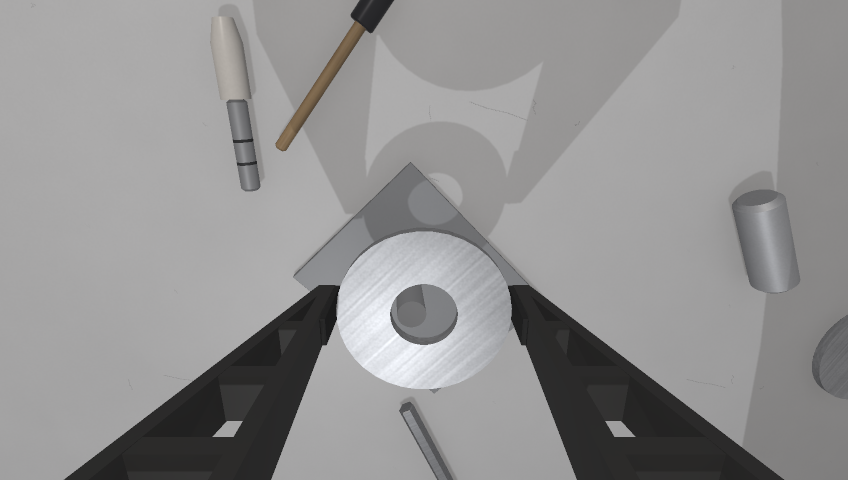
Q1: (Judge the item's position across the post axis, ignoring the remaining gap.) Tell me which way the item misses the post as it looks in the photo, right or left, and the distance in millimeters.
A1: Right, 4.0 millimeters
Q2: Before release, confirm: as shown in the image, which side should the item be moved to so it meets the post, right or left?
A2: Left
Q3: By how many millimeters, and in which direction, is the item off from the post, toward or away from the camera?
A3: 6.8 mm toward the camera
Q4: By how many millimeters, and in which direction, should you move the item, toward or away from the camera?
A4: 6.8 mm away from the camera
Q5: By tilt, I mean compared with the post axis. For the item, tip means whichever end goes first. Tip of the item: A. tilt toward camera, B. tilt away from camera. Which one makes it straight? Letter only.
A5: A
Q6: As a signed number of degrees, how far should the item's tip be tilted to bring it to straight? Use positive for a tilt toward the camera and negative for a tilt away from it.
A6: +2°
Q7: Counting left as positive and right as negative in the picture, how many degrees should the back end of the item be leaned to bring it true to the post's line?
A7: -5°
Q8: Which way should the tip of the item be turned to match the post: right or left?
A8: Left
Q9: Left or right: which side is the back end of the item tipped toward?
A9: Left
